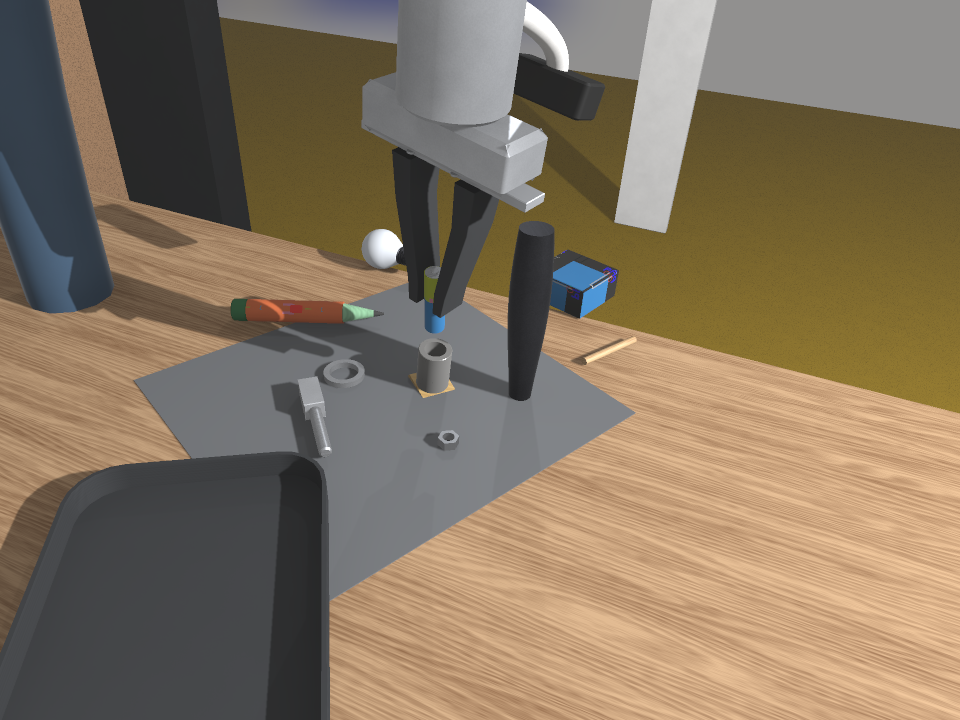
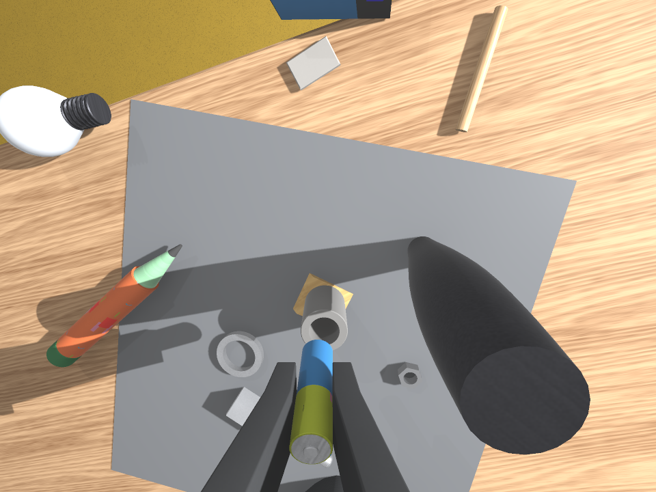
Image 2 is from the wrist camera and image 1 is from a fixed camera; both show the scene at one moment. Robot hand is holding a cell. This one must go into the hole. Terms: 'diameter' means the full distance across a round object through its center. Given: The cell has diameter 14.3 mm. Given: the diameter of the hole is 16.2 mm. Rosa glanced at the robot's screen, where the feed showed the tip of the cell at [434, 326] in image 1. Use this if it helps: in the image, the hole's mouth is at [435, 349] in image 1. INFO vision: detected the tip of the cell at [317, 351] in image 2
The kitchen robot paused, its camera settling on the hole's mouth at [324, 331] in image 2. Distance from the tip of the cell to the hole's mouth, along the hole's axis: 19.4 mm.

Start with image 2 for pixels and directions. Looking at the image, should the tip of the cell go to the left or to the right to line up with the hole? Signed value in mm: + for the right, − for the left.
+2.9

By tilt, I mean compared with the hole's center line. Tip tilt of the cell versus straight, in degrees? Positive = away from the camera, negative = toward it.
-5°

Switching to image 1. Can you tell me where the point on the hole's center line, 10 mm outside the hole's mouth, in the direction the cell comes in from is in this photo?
[436, 338]

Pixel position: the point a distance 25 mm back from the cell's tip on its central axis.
[434, 300]

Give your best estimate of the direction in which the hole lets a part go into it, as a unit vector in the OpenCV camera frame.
[-0.11, 0.73, 0.68]

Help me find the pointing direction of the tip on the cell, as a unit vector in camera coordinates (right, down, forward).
[-0.05, 0.69, 0.72]

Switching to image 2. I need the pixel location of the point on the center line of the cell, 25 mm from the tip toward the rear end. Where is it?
[314, 392]

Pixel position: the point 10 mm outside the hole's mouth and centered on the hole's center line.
[323, 341]

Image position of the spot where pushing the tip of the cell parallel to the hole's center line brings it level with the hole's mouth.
[318, 331]

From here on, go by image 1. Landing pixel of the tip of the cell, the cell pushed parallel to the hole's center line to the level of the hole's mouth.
[432, 347]

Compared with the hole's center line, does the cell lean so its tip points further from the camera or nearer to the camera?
Further

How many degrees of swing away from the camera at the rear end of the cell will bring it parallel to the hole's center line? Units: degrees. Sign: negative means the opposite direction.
+4
